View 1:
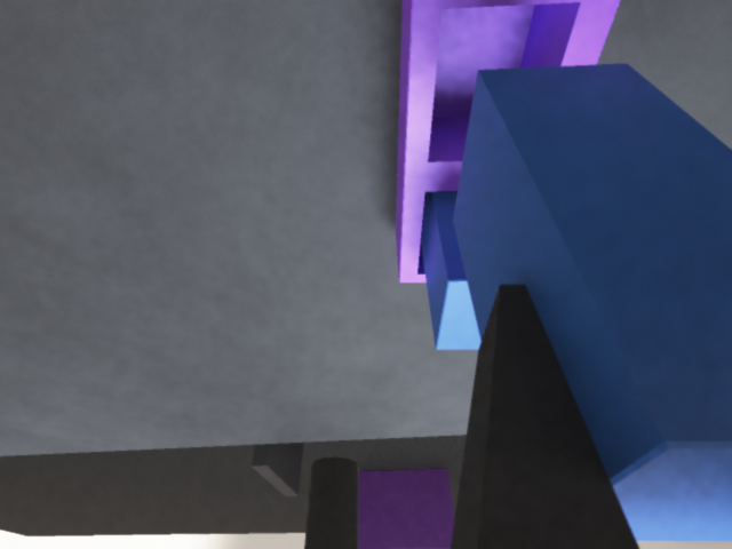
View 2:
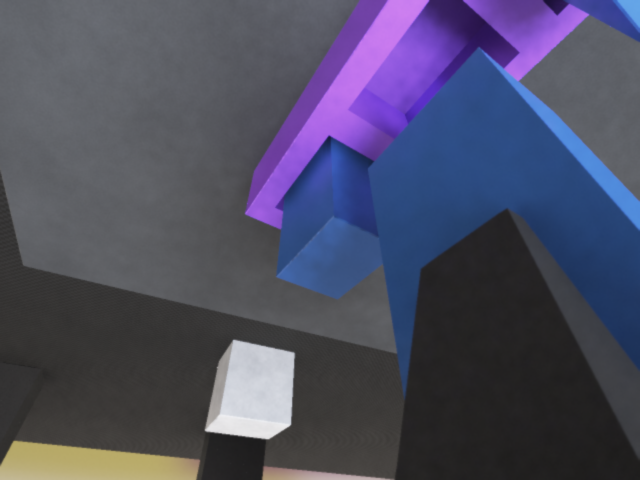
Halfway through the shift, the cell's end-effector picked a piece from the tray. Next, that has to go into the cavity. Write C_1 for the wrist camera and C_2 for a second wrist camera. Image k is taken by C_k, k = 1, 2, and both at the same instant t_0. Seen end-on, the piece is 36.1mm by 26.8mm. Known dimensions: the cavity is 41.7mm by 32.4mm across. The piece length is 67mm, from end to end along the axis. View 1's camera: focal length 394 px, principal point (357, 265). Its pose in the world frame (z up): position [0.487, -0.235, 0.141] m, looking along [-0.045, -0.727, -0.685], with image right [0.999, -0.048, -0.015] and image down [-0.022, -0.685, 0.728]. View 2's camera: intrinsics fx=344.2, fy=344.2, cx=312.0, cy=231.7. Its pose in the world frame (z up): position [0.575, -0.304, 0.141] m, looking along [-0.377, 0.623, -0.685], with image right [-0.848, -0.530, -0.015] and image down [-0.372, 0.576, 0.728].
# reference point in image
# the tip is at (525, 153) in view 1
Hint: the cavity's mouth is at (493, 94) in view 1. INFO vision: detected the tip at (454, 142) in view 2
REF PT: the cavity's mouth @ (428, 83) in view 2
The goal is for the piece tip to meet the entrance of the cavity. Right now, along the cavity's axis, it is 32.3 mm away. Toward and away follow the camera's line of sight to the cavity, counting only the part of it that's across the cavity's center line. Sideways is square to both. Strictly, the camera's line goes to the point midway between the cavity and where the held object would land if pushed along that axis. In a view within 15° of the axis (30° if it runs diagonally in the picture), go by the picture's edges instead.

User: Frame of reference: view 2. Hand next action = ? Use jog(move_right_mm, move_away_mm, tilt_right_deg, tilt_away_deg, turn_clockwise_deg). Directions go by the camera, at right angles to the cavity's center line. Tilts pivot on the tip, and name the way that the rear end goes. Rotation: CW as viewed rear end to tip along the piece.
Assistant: jog(0.8, -0.7, 0, 0, 0)
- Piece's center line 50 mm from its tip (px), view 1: (631, 357)
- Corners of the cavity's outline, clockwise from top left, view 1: (441, 9), (581, 2), (532, 158), (427, 162)
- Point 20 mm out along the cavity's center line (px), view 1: (511, 129)
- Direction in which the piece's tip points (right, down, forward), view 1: [0.01, -0.73, 0.69]
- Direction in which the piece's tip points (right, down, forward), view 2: [0.01, -0.73, 0.69]
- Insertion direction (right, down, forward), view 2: [0.01, -0.73, 0.69]
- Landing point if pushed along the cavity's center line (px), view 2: (426, 86)
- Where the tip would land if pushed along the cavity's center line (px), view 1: (492, 90)

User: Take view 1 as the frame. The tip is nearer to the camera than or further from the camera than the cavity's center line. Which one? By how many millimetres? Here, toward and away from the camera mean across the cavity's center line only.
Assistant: Nearer, 1.0 mm

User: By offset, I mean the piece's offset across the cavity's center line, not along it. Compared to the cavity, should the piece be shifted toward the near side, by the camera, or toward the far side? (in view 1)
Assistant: Toward the far side, 1.0 mm.
